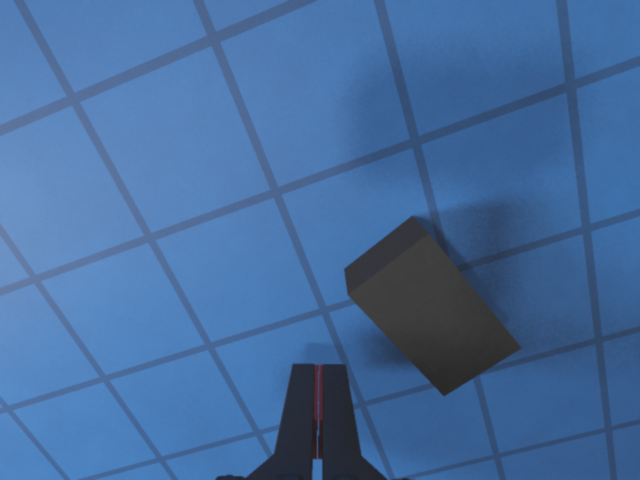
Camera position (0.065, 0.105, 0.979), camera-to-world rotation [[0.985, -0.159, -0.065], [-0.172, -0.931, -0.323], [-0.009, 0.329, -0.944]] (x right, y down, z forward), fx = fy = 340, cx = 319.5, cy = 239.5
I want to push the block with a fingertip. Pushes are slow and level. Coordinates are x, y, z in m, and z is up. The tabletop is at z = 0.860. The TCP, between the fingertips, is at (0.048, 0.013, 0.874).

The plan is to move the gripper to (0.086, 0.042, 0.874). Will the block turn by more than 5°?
Yes.

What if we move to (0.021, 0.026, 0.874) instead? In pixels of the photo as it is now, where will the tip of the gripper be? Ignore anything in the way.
(241, 364)

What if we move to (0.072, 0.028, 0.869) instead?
(376, 331)
